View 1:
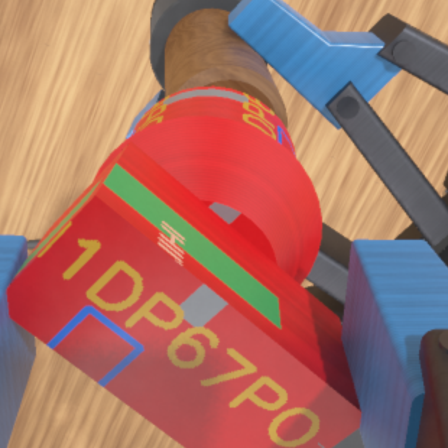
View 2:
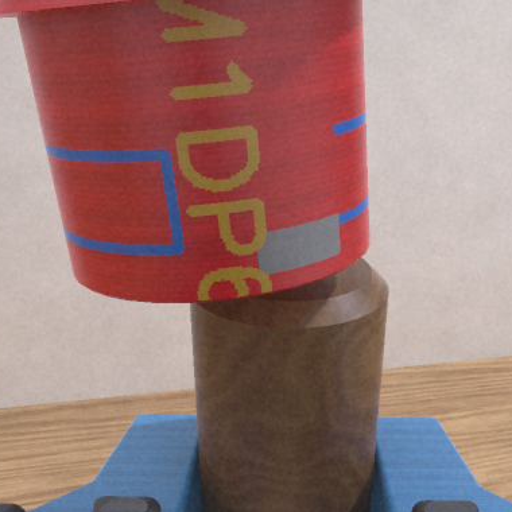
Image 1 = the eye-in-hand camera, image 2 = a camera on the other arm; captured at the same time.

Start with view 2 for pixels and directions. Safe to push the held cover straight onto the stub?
Not yet. Swing the held cover's tail end 5° right and 4° toward the camera, pivoting on its leading end. Shift the held cover 7 mm right and 2 mm away from the camera. Then slide it straight on.
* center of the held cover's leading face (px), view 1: [210, 169]
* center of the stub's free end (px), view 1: [227, 129]
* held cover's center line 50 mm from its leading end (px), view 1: [189, 324]
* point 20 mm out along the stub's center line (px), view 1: [236, 169]
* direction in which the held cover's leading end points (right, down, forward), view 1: [0.09, -0.45, 0.89]
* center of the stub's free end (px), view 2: [289, 268]
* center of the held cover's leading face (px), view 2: [223, 252]
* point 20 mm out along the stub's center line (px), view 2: [291, 71]
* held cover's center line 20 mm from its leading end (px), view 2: [197, 43]
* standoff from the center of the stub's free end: 3 mm
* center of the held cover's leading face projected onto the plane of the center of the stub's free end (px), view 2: [223, 274]
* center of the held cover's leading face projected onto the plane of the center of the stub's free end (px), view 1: [209, 164]
